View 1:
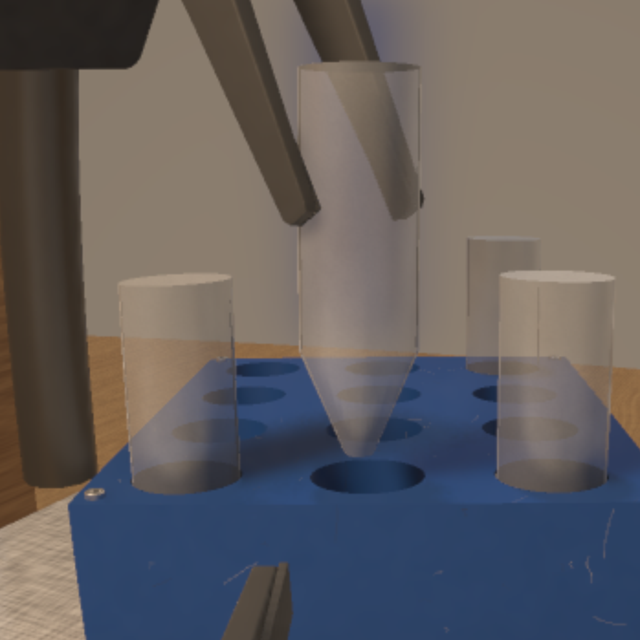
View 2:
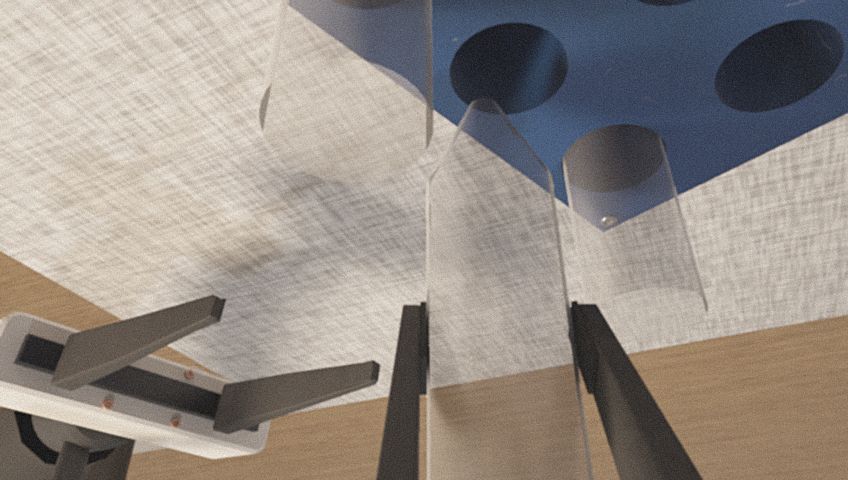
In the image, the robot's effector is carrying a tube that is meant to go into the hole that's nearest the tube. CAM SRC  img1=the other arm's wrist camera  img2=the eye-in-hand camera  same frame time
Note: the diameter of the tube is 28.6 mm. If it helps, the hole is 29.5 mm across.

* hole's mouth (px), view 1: [367, 475]
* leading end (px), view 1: [359, 452]
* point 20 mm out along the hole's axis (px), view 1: [366, 399]
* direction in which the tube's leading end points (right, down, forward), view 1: [-0.01, 0.95, 0.31]
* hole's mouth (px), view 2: [508, 72]
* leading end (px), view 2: [483, 108]
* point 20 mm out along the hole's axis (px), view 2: [514, 130]
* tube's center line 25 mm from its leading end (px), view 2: [488, 187]
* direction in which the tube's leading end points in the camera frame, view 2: [0.00, -0.83, 0.56]
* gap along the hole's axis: 8 mm
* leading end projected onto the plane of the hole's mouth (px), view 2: [481, 85]
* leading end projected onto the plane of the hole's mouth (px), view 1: [360, 484]
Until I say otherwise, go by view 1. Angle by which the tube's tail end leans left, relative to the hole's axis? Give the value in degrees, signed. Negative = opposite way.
-1
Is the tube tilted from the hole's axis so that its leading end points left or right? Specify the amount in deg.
1° left
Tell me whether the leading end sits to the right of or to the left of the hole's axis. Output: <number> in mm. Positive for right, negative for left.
-2
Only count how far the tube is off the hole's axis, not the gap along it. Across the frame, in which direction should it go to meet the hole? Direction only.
right
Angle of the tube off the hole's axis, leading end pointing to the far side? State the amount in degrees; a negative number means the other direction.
1
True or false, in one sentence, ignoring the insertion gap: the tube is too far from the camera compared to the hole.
False, it is not too far from the camera.
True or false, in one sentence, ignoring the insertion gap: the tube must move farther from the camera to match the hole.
True, it must move farther from the camera.
